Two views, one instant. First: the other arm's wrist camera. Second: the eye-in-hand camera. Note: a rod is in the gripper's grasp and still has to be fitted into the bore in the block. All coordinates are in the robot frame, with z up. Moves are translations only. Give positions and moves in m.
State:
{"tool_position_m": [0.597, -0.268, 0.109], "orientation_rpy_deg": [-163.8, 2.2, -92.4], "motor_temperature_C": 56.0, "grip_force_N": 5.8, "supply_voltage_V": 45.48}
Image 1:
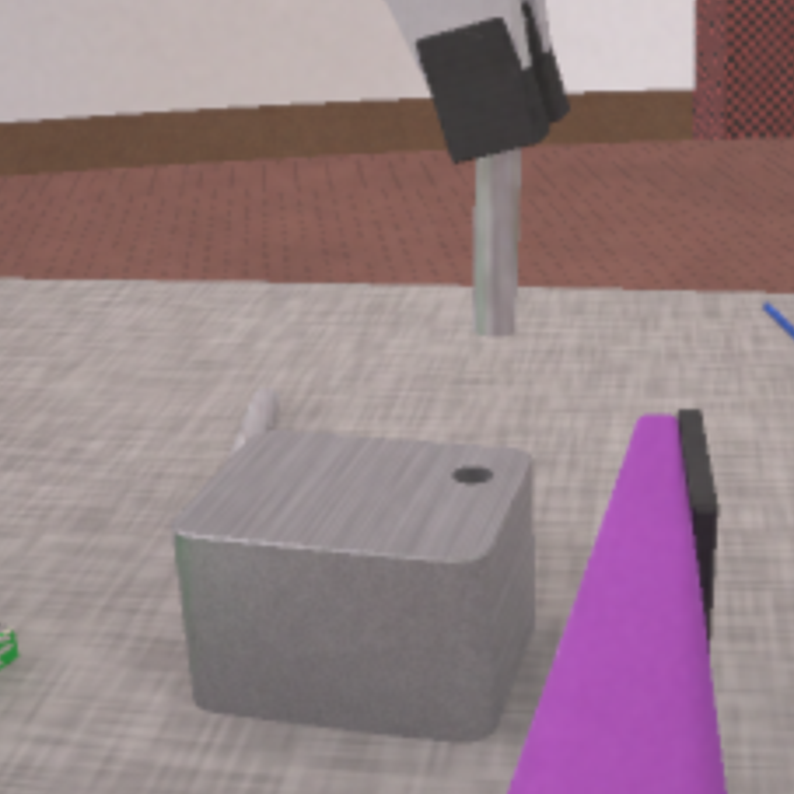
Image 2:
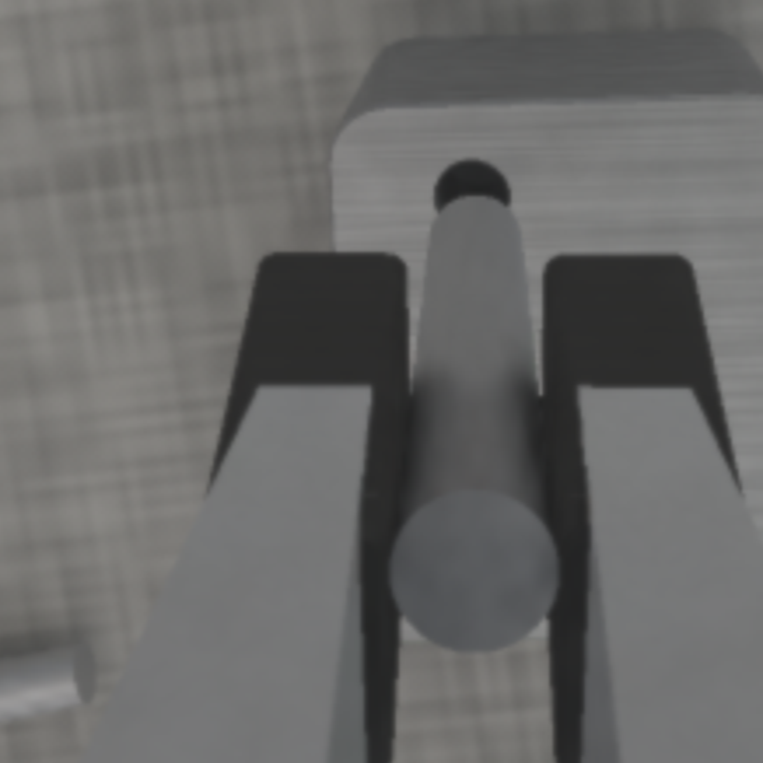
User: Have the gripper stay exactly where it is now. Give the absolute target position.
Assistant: [0.597, -0.268, 0.109]
